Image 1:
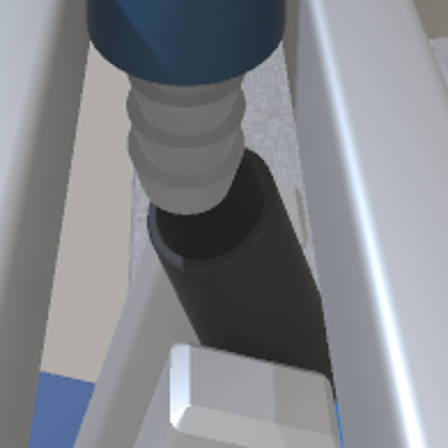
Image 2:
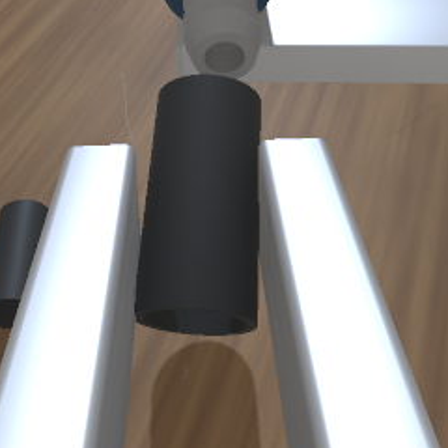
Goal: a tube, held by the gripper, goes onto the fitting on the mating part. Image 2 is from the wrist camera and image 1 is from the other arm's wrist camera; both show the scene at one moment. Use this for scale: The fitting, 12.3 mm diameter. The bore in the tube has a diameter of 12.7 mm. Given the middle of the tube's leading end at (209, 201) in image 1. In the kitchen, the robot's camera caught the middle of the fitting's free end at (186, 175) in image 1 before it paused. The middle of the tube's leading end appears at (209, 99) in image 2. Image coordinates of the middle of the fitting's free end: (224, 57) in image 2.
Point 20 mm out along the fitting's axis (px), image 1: (186, 322)
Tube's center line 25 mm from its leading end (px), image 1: (273, 343)
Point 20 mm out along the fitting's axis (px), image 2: (233, 161)
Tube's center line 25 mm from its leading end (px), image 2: (197, 282)
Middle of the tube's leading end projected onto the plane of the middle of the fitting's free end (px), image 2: (208, 71)
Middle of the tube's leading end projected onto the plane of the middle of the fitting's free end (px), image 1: (210, 156)
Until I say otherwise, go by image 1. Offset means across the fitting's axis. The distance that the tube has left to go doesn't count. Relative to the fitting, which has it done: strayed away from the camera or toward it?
away
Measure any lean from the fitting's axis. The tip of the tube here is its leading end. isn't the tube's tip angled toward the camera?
yes
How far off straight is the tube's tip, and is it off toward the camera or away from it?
6°, toward the camera
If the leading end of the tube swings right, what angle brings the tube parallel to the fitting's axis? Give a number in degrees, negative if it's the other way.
18
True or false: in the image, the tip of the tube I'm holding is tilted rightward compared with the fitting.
False
